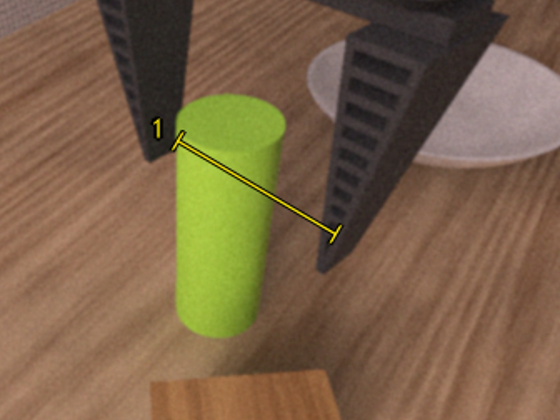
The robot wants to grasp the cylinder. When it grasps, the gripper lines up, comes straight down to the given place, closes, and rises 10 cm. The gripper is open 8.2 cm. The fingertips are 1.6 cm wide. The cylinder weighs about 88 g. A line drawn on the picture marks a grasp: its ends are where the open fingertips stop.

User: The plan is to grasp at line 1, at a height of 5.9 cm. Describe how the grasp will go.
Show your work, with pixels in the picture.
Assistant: Open fingertips: (177, 141) and (335, 234)
Way in: clear.
The fingers overlap it by 3.4 cm from their tips.
Width at the pads: 3.5 cm
Once gripped, the pads press on it about 10° from head-on.
Weight: about 88 g
Center of mass: (223, 226), 1.4 cm horizontally from the middle of where it's gripped
The pads can hold that.
Answer: It's held firmly, and lifts cleanly.
